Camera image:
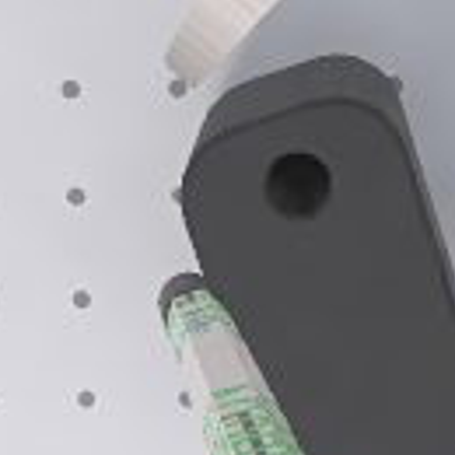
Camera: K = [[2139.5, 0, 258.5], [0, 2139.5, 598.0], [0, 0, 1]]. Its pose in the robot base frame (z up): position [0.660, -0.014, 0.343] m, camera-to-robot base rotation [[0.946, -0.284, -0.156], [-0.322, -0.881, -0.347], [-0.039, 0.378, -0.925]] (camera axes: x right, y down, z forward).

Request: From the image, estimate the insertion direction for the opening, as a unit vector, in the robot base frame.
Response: [0.00, 0.00, -1.00]
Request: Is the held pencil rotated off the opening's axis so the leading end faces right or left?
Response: Left
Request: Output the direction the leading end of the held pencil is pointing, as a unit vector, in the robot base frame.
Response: [-0.16, -0.04, -0.99]
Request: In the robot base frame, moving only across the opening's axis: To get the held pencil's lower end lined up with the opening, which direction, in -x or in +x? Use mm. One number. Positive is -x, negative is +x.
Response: -17.5
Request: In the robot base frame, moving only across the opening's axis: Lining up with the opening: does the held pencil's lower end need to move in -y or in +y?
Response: +y
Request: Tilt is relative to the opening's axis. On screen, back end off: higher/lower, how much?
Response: Higher, 5°
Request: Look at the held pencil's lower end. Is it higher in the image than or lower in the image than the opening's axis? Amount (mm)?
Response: Lower, 11.8 mm
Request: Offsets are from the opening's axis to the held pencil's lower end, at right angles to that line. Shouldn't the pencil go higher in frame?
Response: Yes
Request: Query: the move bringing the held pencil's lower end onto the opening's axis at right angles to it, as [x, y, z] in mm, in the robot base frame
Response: [17.5, 6.6, 0.0]
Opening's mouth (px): [298, 184]
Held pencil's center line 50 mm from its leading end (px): [219, 372]
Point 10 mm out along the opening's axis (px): [297, 199]
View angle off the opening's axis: 11 deg
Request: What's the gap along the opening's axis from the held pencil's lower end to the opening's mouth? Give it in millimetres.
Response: Unclear when looking along the axis: probably 3 to 35 mm. A side view would settle it.
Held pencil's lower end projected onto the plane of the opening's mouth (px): [197, 266]
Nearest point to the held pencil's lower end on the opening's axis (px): [295, 215]
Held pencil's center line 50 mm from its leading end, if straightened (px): [157, 411]
